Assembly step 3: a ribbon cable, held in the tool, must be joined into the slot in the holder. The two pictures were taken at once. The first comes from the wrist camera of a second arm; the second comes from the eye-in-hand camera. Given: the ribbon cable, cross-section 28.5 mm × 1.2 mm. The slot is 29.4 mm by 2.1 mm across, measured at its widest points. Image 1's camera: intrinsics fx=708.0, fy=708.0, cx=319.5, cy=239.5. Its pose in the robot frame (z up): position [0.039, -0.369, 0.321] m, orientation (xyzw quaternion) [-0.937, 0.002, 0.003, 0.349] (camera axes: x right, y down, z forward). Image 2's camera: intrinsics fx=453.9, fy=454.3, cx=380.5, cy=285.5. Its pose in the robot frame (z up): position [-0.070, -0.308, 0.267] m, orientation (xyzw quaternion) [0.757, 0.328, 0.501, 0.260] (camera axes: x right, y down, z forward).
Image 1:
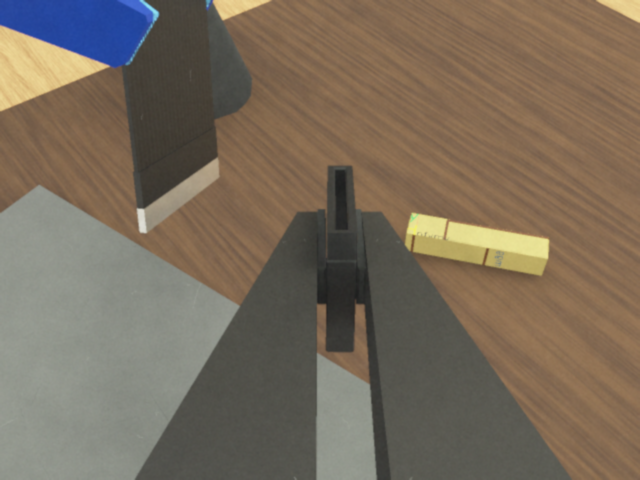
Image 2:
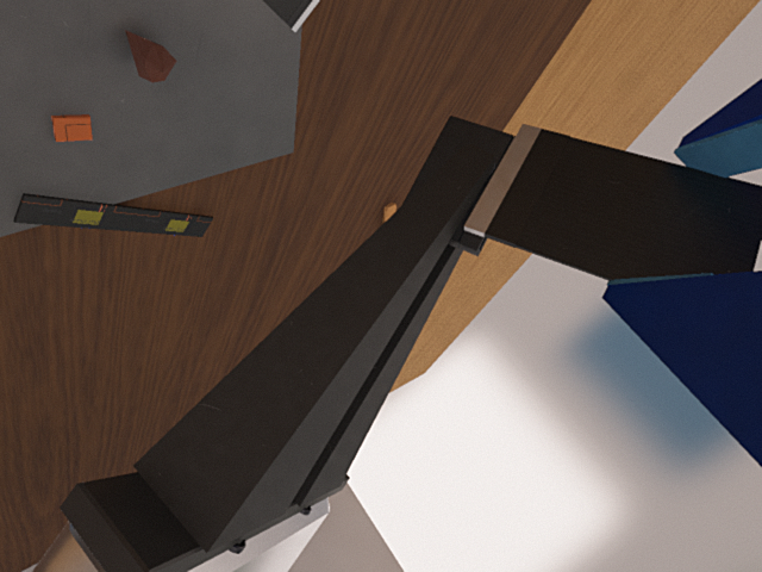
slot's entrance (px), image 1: (340, 195)
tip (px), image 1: (183, 201)
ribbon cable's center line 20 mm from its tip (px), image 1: (173, 87)
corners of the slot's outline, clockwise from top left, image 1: (334, 167), (345, 167), (348, 229), (335, 228)
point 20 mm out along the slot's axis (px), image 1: (342, 88)
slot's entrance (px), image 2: (505, 199)
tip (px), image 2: (494, 174)
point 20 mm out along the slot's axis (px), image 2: (582, 227)
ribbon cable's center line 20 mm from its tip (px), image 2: (598, 205)
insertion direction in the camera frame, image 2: [-0.84, -0.41, 0.35]
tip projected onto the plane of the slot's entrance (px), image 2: (488, 171)
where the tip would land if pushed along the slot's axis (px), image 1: (184, 209)

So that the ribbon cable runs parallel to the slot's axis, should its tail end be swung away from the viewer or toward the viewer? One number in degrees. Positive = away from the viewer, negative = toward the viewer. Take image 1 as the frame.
-2.3

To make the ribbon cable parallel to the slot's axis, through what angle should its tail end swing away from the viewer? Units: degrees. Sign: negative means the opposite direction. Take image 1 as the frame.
-2.3

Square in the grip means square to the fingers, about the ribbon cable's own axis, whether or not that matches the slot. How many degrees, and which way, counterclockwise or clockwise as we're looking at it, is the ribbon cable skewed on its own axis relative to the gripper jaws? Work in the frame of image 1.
6.4 degrees clockwise

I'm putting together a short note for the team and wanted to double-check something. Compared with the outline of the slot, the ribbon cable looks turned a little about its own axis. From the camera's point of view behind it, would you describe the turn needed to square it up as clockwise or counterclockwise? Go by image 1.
Counterclockwise

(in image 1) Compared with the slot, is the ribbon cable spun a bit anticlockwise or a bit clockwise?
clockwise

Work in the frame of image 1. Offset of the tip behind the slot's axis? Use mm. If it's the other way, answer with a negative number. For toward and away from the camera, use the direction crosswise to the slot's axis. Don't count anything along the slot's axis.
-4

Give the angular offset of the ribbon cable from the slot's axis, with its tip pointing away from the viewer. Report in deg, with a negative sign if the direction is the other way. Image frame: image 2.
-0.3
